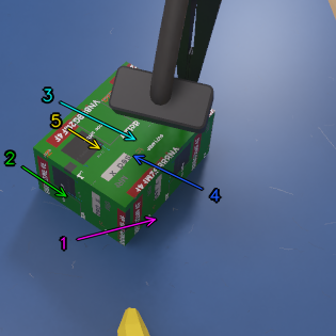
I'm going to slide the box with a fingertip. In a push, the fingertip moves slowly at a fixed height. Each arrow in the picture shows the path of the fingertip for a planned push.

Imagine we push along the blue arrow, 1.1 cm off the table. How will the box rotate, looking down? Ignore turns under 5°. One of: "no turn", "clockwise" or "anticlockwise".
anticlockwise
